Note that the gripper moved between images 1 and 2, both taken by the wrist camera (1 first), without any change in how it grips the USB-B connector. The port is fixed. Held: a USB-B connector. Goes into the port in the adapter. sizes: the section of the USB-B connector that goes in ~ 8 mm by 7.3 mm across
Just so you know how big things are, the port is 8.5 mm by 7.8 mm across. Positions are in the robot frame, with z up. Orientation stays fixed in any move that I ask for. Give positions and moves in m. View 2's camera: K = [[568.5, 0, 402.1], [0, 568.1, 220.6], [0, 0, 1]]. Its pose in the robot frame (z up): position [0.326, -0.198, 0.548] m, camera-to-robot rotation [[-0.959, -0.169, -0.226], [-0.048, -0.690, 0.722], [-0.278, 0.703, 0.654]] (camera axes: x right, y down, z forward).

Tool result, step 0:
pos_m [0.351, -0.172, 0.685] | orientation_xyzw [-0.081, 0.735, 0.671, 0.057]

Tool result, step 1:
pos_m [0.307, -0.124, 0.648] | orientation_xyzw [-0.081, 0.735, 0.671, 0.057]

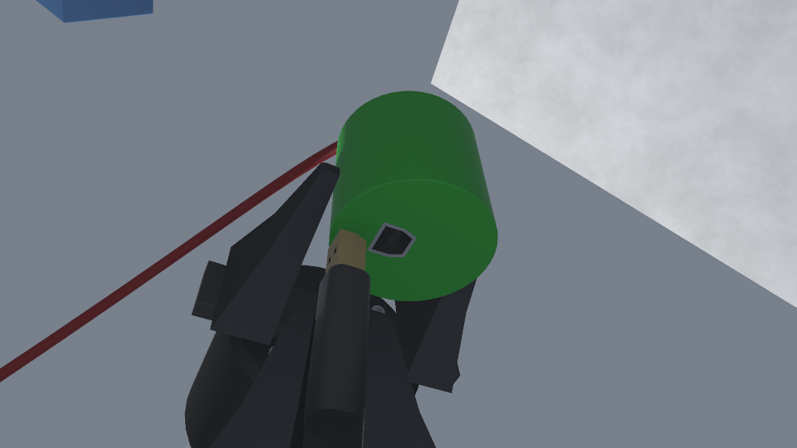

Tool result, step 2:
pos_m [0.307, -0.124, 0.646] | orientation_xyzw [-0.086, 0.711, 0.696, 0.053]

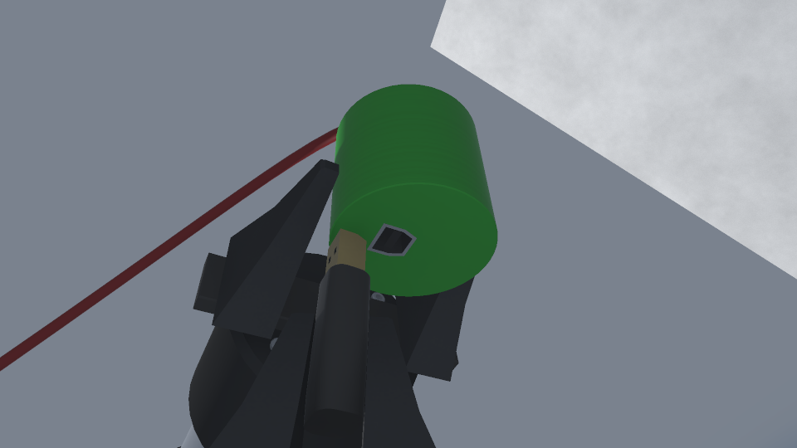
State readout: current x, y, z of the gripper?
[0.307, -0.124, 0.646]

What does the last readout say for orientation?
[-0.086, 0.711, 0.696, 0.053]

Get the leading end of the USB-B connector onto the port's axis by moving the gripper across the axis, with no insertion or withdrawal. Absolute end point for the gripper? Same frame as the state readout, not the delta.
[0.296, -0.124, 0.643]
